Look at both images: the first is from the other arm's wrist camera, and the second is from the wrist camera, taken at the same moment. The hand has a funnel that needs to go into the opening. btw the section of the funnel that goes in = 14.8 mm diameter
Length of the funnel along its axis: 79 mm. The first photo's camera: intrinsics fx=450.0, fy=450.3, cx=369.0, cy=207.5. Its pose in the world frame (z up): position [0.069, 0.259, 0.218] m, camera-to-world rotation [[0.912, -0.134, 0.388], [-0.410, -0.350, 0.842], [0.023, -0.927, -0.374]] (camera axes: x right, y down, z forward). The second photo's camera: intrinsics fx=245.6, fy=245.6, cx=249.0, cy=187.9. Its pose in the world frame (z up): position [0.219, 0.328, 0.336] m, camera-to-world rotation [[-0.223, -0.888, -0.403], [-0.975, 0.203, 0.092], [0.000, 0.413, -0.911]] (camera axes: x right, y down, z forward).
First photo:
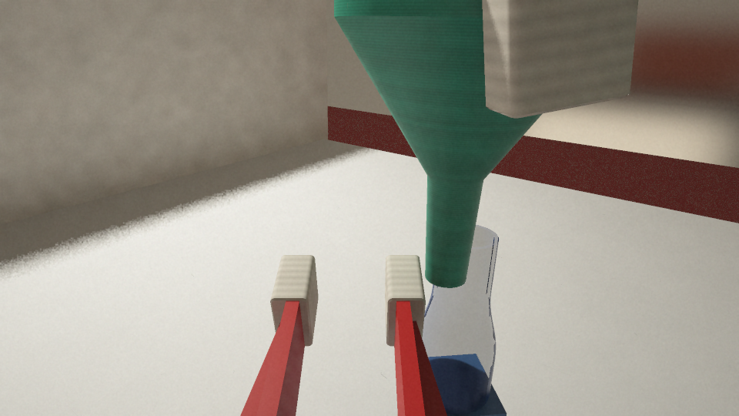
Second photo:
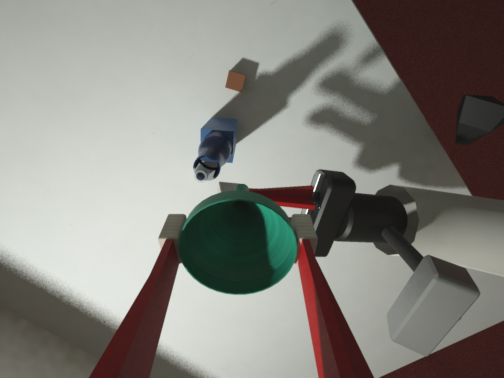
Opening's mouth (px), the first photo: x=467, y=235
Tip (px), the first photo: x=445, y=277
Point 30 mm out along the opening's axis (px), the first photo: x=477, y=153
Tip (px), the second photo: x=241, y=190
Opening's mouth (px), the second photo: x=206, y=168
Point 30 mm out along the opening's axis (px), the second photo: x=199, y=182
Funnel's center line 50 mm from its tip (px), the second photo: x=239, y=222
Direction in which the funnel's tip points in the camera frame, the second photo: [0.00, -0.41, 0.91]
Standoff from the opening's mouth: 1.1 mm
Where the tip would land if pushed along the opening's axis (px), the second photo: x=241, y=189
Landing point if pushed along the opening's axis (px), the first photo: x=445, y=280
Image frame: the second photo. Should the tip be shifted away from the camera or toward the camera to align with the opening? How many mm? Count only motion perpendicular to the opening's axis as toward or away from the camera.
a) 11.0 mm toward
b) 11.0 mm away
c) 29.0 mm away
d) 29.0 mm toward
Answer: a
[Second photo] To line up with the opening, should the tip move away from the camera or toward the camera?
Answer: Toward
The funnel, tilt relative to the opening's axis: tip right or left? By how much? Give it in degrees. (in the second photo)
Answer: 0.0°
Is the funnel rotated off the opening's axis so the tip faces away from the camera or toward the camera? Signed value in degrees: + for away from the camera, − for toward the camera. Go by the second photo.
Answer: 0.0
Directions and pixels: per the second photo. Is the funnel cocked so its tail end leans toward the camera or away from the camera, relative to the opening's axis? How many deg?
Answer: 0.0°
